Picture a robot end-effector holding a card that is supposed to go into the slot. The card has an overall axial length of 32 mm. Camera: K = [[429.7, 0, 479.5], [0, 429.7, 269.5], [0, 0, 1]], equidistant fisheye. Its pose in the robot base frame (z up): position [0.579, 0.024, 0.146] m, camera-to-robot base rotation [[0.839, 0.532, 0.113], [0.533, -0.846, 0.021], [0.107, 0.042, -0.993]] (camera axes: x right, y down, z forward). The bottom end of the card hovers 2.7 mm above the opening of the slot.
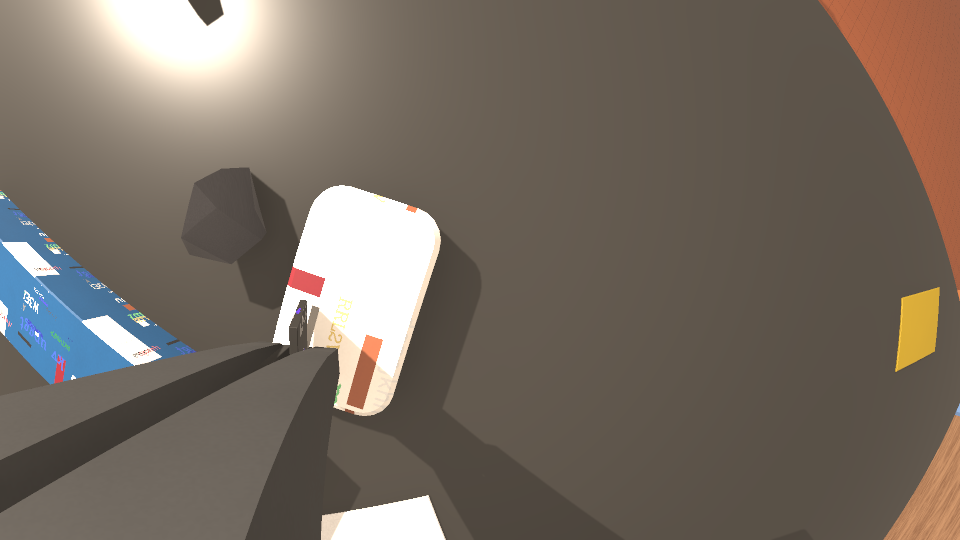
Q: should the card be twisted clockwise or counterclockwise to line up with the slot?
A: clockwise
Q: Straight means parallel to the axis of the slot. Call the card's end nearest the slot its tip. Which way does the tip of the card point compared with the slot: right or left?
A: Left
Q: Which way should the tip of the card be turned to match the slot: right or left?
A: Right
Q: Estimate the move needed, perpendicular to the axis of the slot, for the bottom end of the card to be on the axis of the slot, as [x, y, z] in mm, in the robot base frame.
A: [0.9, -1.8, 0.0]
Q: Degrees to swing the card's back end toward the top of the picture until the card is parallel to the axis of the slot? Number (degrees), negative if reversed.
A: 5
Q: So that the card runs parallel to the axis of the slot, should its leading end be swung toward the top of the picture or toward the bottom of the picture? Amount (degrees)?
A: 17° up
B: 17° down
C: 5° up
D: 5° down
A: D
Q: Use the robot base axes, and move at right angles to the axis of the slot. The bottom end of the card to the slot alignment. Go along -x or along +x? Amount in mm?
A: +x, 1 mm
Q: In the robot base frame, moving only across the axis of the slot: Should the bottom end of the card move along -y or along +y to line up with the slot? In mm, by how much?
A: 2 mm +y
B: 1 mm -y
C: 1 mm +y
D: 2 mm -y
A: D
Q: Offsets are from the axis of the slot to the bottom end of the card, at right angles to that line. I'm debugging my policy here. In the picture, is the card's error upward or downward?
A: Upward
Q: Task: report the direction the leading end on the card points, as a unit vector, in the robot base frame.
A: [-0.23, -0.04, -0.97]
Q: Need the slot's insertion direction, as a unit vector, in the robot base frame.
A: [0.00, 0.00, -1.00]
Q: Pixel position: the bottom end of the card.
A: [303, 338]
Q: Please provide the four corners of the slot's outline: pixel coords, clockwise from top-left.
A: [312, 305], [319, 307], [301, 379], [293, 376]
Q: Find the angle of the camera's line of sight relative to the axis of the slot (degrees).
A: 21°
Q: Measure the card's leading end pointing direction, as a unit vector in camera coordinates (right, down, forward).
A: [-0.32, -0.13, 0.94]
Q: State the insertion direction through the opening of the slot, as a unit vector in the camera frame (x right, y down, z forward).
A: [-0.11, -0.04, 0.99]
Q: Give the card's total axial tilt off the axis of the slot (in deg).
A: 14°
